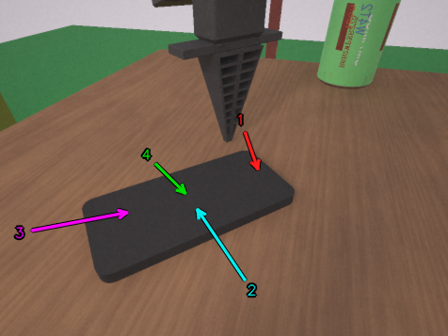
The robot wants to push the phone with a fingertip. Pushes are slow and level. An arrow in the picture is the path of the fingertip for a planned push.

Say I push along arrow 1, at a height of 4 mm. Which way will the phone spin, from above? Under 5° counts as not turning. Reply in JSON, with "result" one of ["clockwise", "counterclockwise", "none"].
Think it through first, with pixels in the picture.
The push goes from [245, 132] to [257, 168].
In the picture, it goes mostly down.
The center of mass is at [192, 201].
The push's line passes right of the center of mass.
Pushing down, right of the center of mass, turns it clockwise.
Answer: {"result": "clockwise"}
